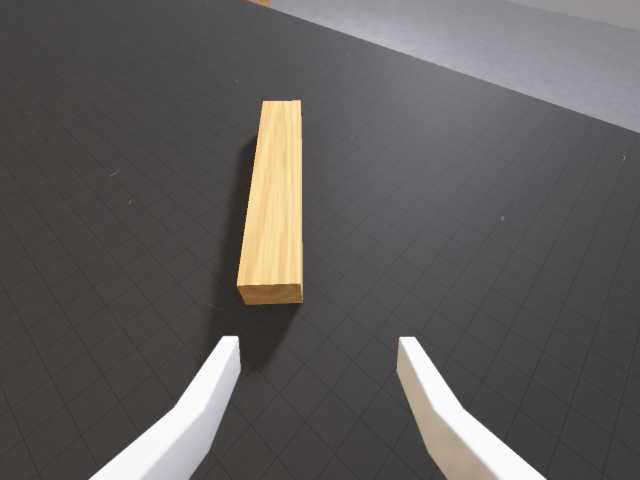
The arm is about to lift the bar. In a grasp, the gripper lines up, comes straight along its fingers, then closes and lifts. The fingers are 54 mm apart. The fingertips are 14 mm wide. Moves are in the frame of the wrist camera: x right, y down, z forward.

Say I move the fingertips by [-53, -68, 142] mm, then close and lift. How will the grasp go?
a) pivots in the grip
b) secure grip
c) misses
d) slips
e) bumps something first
e

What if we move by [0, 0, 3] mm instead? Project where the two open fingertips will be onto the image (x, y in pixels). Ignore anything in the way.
[241, 351] and [395, 351]

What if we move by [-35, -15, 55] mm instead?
[201, 286] and [303, 286]

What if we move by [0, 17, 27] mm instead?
[256, 370] and [381, 370]

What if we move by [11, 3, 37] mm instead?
[283, 329] and [399, 330]
